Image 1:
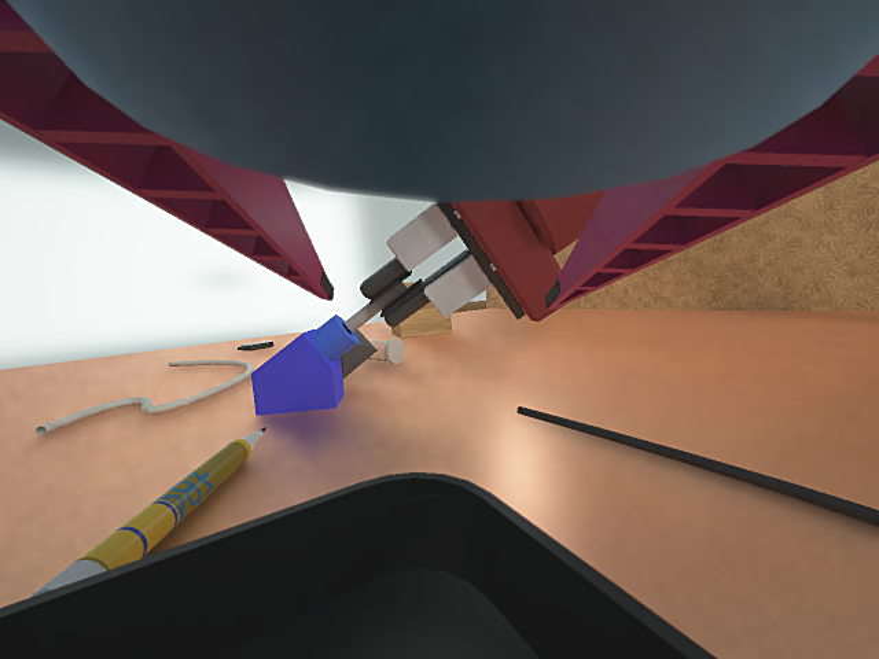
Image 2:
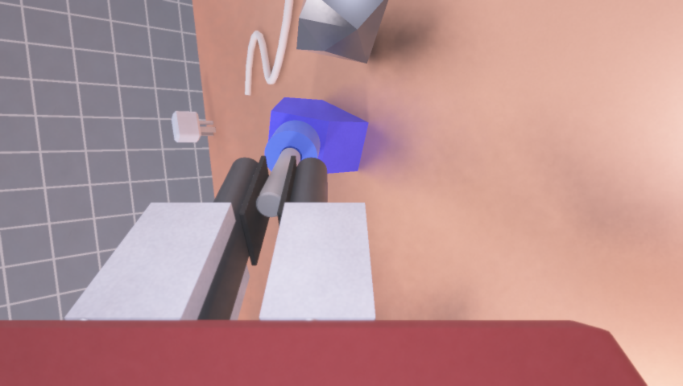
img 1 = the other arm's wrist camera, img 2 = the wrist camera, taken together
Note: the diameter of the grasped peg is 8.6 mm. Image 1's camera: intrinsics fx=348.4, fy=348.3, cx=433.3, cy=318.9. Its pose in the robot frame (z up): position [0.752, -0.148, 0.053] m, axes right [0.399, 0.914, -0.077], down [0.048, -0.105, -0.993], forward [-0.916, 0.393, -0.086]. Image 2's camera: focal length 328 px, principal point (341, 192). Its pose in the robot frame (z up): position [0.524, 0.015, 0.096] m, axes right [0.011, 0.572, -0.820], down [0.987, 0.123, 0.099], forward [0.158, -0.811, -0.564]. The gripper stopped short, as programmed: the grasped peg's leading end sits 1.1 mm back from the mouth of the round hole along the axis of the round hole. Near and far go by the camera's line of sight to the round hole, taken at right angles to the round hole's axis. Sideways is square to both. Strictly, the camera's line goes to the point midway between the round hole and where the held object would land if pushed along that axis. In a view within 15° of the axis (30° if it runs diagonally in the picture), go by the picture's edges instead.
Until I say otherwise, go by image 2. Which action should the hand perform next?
It's lined up and straight, so slide it straight in.
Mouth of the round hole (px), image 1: (347, 328)
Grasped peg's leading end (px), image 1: (348, 327)
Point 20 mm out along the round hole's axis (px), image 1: (372, 309)
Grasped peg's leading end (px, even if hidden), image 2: (290, 157)
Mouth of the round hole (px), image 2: (291, 156)
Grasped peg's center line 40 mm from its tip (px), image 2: (272, 199)
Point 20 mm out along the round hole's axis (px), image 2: (283, 174)
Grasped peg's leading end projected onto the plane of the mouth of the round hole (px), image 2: (290, 156)
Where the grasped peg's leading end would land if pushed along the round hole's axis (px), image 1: (347, 328)
